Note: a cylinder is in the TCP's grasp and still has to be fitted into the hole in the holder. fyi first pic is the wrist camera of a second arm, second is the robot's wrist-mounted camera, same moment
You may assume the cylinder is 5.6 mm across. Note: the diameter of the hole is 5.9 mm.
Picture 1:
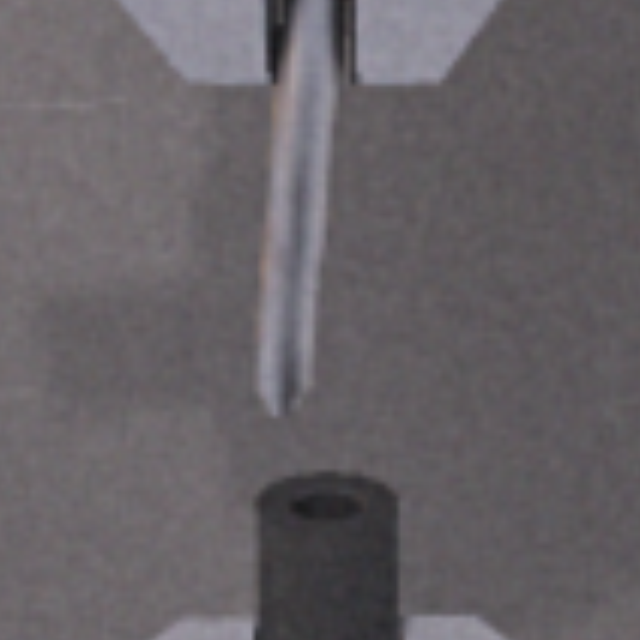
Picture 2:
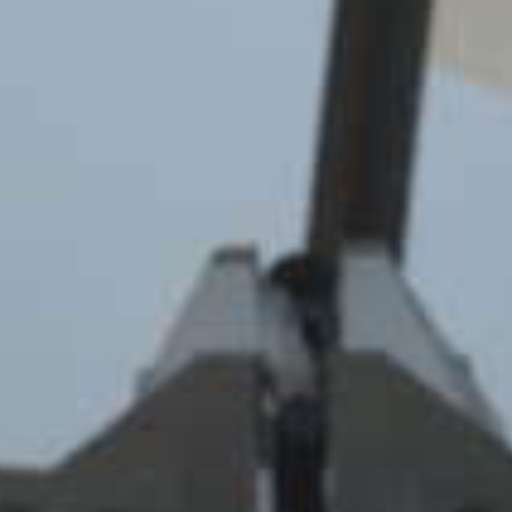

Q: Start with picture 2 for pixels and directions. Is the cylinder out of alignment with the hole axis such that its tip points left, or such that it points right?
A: left
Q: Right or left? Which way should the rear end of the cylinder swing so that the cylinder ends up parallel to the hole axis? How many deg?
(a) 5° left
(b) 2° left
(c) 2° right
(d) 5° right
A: a
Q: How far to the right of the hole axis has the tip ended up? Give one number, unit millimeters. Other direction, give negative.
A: -4.5
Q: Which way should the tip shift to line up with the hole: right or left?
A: right
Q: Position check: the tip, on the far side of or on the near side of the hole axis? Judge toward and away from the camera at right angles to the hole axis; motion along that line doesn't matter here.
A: near side
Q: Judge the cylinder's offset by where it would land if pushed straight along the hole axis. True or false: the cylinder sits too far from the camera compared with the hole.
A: False
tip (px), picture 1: (280, 413)
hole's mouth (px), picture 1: (327, 501)
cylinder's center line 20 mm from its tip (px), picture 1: (298, 197)
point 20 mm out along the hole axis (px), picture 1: (325, 280)
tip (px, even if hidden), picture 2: (268, 299)
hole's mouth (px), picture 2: (299, 337)
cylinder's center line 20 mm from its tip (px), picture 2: (280, 343)
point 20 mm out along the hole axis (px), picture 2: (301, 385)
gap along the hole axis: 5.0 mm
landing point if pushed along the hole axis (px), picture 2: (269, 289)
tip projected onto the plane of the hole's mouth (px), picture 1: (281, 464)
